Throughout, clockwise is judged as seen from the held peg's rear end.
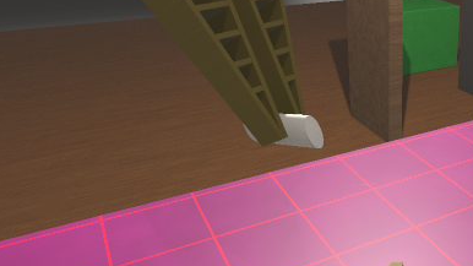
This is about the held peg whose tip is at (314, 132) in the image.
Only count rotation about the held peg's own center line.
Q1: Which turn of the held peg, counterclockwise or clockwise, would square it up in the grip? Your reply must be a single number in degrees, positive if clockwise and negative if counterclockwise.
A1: -15
